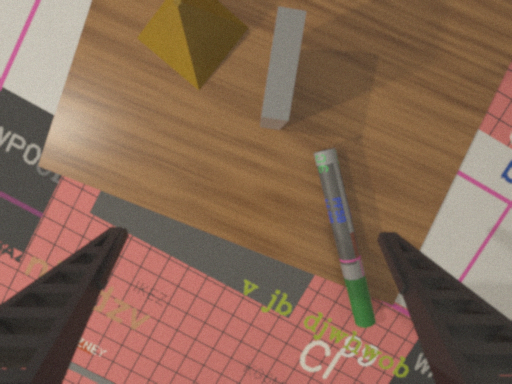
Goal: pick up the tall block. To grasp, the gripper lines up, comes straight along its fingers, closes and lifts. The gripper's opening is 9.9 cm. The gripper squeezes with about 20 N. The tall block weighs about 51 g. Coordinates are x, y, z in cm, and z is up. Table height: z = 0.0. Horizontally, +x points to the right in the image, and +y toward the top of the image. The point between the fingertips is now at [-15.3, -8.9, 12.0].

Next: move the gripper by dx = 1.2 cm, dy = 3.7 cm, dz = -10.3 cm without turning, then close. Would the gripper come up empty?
Yes.

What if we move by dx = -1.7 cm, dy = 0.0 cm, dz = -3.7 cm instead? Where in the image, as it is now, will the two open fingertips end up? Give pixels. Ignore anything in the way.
[123, 213] and [315, 217]

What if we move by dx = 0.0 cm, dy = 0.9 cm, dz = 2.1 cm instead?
[100, 220] and [404, 225]

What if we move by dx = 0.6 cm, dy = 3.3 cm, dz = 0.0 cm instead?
[140, 147] and [398, 152]

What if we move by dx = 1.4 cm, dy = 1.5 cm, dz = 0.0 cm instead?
[162, 194] and [416, 199]

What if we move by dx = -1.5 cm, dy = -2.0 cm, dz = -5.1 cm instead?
[139, 244] and [313, 247]

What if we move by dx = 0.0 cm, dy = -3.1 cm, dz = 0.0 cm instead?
[131, 306] and [374, 310]
